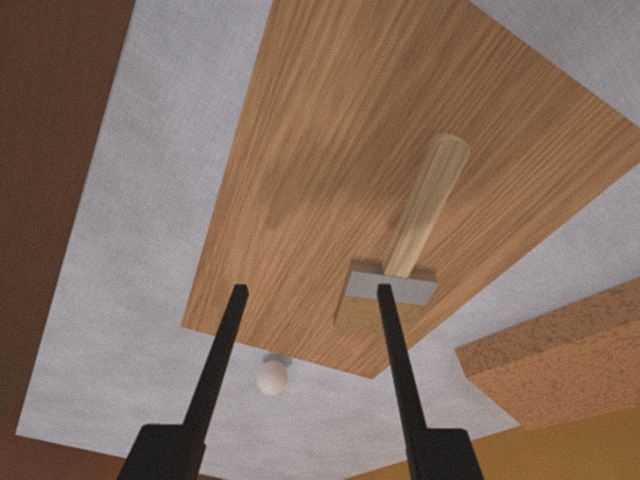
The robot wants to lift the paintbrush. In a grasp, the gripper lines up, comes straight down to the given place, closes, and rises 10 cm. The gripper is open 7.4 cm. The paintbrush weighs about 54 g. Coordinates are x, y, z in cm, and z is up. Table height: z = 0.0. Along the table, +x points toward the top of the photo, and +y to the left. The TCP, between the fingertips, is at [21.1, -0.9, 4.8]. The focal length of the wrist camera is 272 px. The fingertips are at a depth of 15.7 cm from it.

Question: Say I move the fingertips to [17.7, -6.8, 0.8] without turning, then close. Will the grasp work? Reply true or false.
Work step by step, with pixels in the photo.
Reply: Open fingertips: [344, 280] and [441, 280]
Their height above the table: 0.8 cm
Way in: clear.
The fingers overlap it by 0.5 cm from their tips.
Width at the pads: 6.7 cm
Once gripped, the pads press on it about 5° from head-on.
Weight: about 54 g
Center of mass: [391, 278], 0.1 cm horizontally from the middle of where it's gripped
The pads can hold that.
Answer: true
